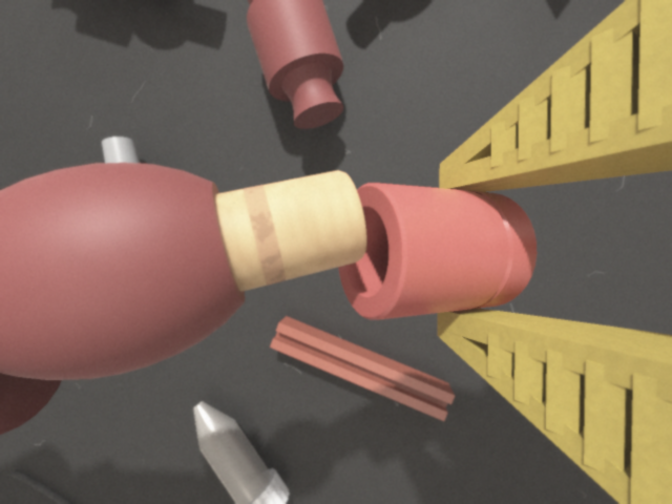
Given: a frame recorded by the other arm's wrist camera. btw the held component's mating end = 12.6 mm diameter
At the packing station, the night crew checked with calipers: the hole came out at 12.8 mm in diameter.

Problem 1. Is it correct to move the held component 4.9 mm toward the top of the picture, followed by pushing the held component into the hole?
Not yet. That move goes the wrong way. Tilt the held component's tail end 13° toward the top of the picture and 12° toward the viewer, pivoting on its tip. Shift the held component 4.9 mm toward the bottom of the picture. Then guide it straight in.

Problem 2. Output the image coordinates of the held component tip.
(350, 216)

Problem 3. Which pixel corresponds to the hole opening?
(364, 251)

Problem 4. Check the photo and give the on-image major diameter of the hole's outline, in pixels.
91

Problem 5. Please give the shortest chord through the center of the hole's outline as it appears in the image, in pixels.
45

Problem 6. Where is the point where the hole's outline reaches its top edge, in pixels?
(364, 206)

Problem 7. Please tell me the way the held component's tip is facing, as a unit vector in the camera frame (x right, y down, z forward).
[0.95, -0.23, 0.20]

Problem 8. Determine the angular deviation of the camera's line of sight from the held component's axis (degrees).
75

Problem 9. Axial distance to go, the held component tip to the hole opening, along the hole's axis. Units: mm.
2.4 mm

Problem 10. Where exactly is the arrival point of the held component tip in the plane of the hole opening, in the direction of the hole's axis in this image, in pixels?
(365, 216)
